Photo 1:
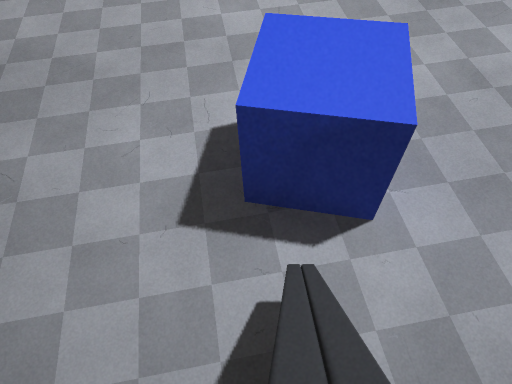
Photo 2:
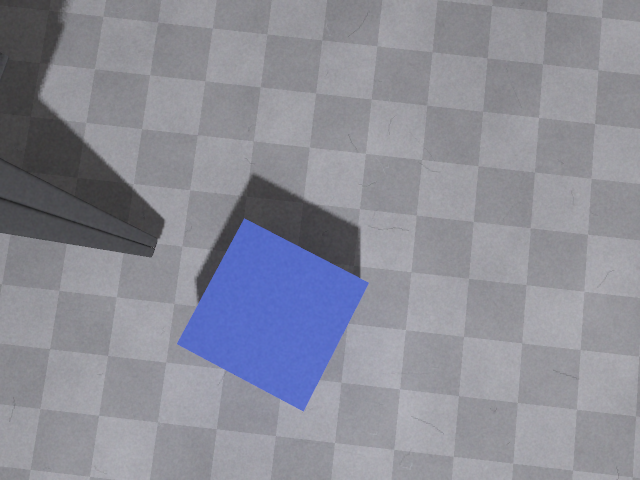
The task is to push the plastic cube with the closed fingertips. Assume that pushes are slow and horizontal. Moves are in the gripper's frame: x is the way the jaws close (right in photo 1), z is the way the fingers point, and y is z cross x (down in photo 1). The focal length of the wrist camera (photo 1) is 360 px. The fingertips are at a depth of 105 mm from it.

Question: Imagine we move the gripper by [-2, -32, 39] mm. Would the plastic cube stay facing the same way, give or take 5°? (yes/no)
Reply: no
